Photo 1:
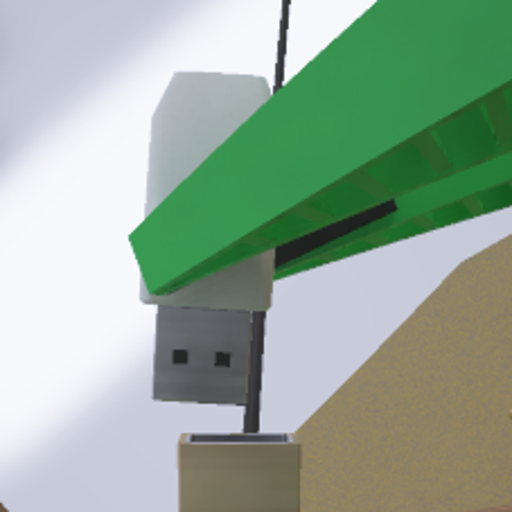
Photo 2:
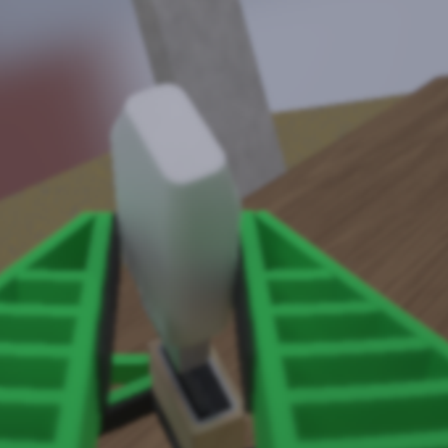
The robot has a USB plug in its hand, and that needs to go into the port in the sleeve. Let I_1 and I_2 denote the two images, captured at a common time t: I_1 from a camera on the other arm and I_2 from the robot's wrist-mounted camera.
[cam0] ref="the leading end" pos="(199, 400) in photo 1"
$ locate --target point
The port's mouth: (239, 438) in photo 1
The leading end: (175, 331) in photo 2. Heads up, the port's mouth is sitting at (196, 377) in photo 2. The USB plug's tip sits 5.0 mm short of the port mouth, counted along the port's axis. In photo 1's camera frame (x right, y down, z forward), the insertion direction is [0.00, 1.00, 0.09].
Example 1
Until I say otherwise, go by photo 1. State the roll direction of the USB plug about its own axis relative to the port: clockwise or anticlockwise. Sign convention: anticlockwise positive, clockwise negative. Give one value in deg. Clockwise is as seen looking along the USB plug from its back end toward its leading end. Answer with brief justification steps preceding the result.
Across its leading end, its midline runs from (152, 398) to (245, 403)
Matched to the port, that would run from (152, 397) to (245, 403)
So it's rolled about 2° anticlockwise
So: 2
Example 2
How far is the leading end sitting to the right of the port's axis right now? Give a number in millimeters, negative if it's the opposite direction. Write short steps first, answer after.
Leading end at (199, 400), port at (239, 438)
Gap along the axis ≈ 5.0 mm
Pushed straight in, it lands at (199, 439)
Its miss has a component of 39.6 px to the left
Scale that way ≈ 7.72 px/mm
Offset = 39.6 / 7.72 = 5.1 mm
So: -5.1
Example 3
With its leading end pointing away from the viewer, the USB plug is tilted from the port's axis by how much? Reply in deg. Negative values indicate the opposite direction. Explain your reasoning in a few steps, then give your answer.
If it were straight, the USB plug would be seen about 82° from end-on
It's seen about 82° from end-on
Its back end leans 82 - 82 = 0°
So: 0
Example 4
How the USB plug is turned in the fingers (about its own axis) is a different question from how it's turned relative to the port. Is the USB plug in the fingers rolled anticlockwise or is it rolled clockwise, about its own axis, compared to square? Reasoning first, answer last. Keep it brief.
Across its leading end, its midline runs from (152, 398) to (245, 403)
Square in the fingers, that would run from (158, 395) to (242, 406)
So it's rolled about 25° anticlockwise
So: Anticlockwise
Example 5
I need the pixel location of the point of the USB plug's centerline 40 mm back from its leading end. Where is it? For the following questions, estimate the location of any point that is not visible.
(219, 91)
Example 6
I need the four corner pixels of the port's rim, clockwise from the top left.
(191, 434), (286, 434), (289, 442), (188, 442)
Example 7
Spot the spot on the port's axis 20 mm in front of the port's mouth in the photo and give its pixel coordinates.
(239, 283)
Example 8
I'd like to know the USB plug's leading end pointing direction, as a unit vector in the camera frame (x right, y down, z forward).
[-0.06, 0.99, 0.08]
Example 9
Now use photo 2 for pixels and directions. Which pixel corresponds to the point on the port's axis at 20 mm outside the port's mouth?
(194, 299)
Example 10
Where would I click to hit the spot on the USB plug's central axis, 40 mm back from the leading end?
(174, 143)
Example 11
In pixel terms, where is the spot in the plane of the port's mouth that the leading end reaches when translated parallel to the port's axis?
(176, 349)
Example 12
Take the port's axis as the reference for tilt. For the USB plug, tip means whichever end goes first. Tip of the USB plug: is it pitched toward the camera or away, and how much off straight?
Away, 3°
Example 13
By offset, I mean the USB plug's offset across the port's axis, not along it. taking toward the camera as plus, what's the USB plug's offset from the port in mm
-4.5 mm
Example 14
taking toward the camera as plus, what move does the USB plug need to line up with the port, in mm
+4.5 mm
